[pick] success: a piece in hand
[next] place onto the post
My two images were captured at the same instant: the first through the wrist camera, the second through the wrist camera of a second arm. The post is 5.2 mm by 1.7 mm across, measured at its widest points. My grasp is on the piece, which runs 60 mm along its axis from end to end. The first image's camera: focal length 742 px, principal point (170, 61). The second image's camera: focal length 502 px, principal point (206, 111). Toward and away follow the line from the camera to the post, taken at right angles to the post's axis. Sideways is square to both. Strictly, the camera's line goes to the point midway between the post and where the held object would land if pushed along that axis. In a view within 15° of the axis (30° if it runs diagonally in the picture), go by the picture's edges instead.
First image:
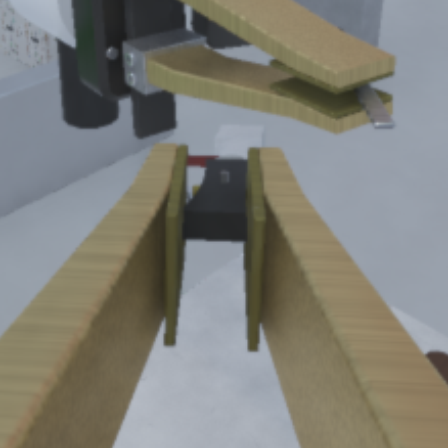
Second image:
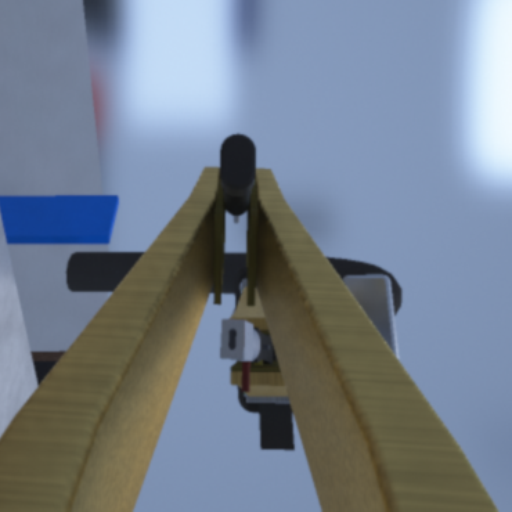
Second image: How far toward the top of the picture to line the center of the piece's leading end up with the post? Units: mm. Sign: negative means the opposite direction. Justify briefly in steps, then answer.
Leading end at (232, 338), post at (236, 215)
Gap along the axis ≈ 3.8 mm
Pushed straight on, it lands at (232, 340)
Its miss has a component of 125.2 px toward the bottom of the picture
Scale that way ≈ 3.65 px/mm
Offset = 125.2 / 3.65 = 34.3 mm
So: +34.3
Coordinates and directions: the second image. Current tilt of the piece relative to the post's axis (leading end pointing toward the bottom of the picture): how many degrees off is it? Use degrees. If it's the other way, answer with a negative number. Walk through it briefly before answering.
Leading end at (232, 338)
50 mm back along its center line: (262, 347)
If it were straight, that would be at (233, 324)
The difference has a component of 22.4 px toward the bottom of the picture
At about 2.92 px/mm, that's 22.4 / 2.92 = 7.7 mm
Its tail end leans asin(7.7 / 50) = 9° that way, so its leading end points toward the top of the picture
So: -9
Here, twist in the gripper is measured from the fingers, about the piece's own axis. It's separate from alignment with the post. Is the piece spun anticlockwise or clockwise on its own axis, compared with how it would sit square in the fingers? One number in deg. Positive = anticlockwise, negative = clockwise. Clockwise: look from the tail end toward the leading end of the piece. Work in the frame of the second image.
+3
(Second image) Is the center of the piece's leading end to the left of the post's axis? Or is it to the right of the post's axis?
left
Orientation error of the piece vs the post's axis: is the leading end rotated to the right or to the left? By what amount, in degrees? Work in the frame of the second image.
12° left
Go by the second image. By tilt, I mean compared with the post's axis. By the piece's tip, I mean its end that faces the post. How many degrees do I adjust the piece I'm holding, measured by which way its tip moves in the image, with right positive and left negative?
12°
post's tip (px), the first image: (385, 126)
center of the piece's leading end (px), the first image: (242, 139)
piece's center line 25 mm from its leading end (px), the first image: (233, 167)
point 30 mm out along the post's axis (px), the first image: (422, 188)
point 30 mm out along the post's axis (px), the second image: (236, 225)
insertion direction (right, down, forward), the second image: [-0.05, -0.32, -0.95]
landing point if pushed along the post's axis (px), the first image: (241, 132)
